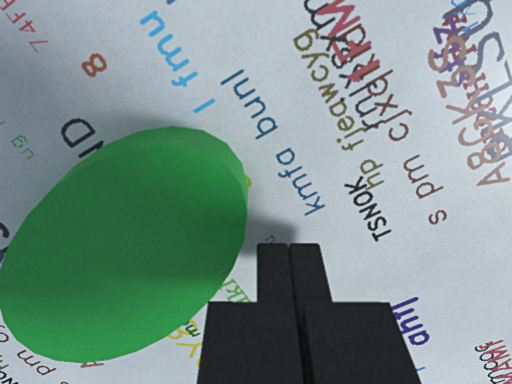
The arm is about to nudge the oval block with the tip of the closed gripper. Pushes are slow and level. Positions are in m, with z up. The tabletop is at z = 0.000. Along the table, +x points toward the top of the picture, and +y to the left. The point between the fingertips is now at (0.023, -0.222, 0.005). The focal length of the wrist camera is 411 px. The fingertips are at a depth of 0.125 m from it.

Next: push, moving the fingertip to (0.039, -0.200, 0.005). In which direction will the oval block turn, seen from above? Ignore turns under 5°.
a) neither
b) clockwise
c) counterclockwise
c
